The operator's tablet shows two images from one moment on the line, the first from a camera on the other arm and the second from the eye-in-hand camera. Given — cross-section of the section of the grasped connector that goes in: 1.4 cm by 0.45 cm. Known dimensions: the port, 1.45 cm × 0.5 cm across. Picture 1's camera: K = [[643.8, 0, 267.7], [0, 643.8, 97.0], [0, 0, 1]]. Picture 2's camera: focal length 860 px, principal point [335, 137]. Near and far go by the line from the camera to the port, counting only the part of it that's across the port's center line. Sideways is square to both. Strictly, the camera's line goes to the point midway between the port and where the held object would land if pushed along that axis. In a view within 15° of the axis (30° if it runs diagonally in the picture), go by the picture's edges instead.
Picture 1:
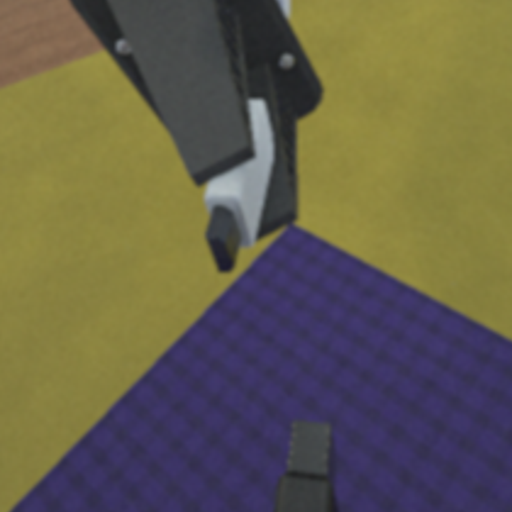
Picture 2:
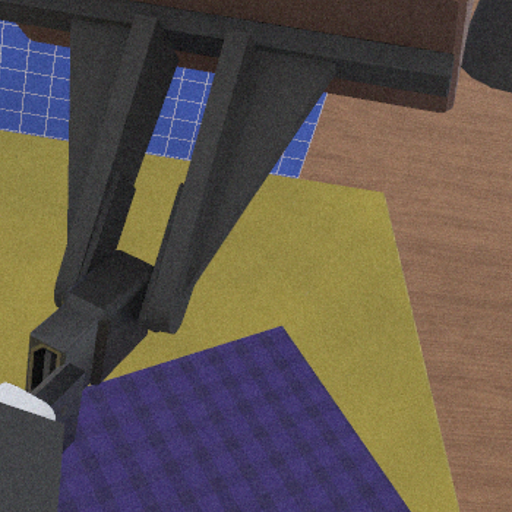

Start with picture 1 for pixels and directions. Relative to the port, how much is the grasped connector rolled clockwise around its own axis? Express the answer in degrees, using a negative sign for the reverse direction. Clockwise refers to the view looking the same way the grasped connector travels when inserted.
+1
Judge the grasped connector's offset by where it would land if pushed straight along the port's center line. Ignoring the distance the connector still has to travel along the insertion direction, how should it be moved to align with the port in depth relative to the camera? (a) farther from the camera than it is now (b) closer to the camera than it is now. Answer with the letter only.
a
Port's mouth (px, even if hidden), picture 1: [316, 437]
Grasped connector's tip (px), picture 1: [220, 255]
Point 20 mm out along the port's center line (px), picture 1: [325, 351]
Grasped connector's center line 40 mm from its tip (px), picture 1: [253, 131]
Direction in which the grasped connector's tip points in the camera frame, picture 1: [-0.17, 0.66, -0.73]
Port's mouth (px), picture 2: [43, 376]
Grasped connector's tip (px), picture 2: [67, 398]
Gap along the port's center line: 24.9 mm
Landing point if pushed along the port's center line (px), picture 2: [163, 302]
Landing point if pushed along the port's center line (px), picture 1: [192, 361]
